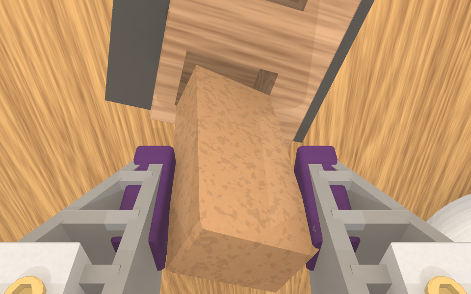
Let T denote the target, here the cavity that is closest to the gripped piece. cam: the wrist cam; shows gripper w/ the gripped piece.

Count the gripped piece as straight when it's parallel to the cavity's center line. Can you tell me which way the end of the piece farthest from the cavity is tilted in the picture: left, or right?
Right

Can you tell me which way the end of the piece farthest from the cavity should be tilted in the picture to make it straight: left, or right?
Left

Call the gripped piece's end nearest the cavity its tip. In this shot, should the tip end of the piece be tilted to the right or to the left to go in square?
It should be tilted to the right.

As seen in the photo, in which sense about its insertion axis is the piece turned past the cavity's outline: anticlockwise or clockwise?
clockwise

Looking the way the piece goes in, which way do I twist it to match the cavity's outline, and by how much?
Counterclockwise, 11°

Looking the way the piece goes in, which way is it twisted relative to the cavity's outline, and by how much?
Clockwise, 11°

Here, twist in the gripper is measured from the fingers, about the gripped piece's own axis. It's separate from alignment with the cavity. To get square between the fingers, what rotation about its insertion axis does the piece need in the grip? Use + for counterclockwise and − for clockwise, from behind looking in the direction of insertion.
28°

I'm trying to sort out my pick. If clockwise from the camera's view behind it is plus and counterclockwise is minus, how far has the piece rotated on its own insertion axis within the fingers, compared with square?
28°

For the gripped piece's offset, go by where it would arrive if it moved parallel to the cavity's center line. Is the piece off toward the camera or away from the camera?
away from the camera

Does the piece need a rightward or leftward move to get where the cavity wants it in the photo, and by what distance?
Rightward, 0.9 mm
